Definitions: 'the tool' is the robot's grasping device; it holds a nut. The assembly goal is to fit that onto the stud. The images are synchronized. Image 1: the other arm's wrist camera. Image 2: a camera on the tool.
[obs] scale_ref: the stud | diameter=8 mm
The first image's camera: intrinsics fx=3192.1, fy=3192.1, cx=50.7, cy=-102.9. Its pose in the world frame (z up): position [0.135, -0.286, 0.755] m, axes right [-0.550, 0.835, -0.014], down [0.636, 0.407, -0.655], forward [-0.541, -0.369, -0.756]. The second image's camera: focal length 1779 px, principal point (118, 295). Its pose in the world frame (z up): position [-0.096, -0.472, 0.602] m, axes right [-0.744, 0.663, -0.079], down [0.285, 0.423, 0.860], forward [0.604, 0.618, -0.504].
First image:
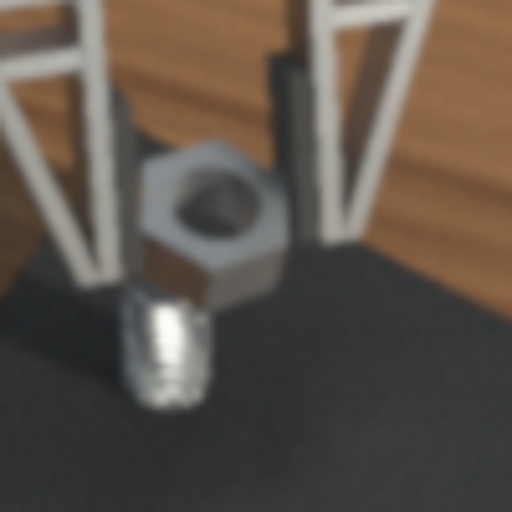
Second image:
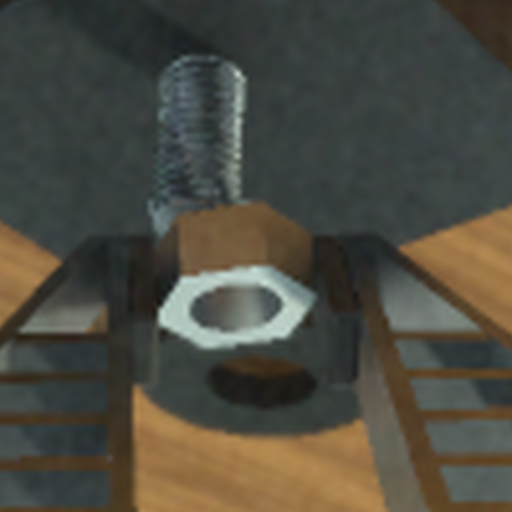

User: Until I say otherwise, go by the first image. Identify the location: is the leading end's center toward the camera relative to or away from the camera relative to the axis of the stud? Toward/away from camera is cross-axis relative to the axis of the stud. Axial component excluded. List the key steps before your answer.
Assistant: The first image: leading end at (204, 249), stud at (168, 271)
The second image: leading end at (229, 243), stud at (193, 226)
Let g be the gap along the axis, d the offset away from the first image's camera, and s the offset to the right in the first image
s ≈ 3.1 mm
In the first image it looks 2.1 mm out along the axis: 0.56 g + 0.83 d - 0.01 s = 2.1
In the second image it looks 1.4 mm out along the axis: 0.84 g - 0.51 d + 0.17 s = 1.4
Solving: g = 1.8 mm, d = 1.3 mm
Answer: Away
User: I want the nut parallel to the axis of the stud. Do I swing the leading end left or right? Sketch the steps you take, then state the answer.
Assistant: Leading end at (204, 249)
10 mm back along its center line: (220, 180)
If it were straight, that would be at (206, 184)
The difference has a component of 13.4 px right
At about 11.43 px/mm, that's 13.4 / 11.43 = 1.2 mm
Its back end leans asin(1.2 / 10) = 7° that way, so its leading end points left
Answer: Right
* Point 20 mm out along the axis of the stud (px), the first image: (171, 139)
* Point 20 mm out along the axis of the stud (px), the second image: (179, 423)
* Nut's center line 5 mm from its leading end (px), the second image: (234, 290)
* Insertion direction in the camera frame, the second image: [0.08, -0.86, 0.50]
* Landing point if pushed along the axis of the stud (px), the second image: (230, 226)
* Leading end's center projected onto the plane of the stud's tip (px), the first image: (203, 261)
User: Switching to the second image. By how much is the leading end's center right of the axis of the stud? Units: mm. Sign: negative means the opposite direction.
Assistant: 3.4
